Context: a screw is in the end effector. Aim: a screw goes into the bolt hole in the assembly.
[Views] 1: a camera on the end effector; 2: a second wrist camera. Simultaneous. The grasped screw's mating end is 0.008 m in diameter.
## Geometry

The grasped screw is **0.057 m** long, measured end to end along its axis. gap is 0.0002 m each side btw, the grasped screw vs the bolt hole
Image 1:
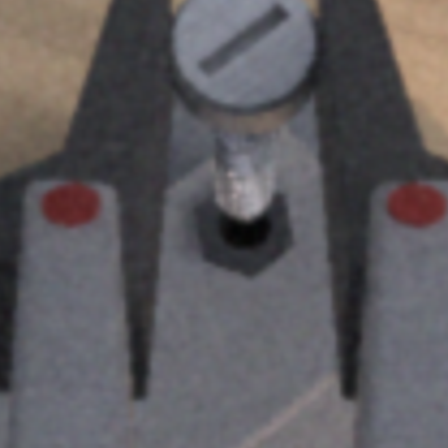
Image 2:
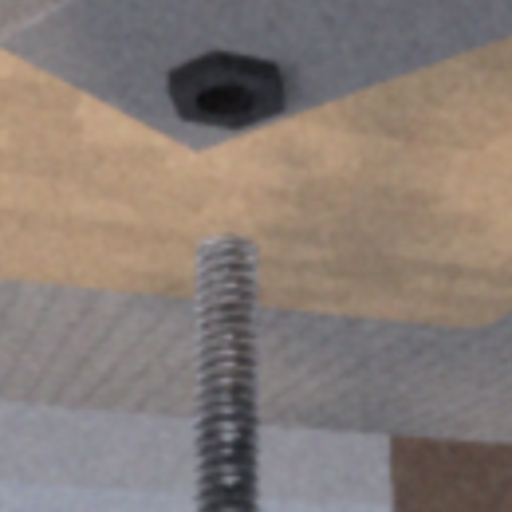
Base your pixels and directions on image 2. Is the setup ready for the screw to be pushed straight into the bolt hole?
Yes. It's lined up and straight, so push it straight in.

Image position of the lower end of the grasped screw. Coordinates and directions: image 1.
(244, 191)

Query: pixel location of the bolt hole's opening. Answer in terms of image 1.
(244, 225)

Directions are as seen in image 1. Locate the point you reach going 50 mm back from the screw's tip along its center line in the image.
(244, 64)

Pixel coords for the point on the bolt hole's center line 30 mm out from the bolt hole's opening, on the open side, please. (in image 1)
(245, 173)

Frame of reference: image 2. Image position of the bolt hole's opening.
(226, 100)

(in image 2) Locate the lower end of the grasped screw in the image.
(227, 246)

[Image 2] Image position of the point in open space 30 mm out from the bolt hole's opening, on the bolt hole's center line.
(225, 319)

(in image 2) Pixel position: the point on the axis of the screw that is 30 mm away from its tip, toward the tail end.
(227, 489)

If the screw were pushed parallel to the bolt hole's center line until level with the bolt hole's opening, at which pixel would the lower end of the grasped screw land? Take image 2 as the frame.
(227, 100)

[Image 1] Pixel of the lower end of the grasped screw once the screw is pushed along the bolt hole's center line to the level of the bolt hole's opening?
(243, 225)
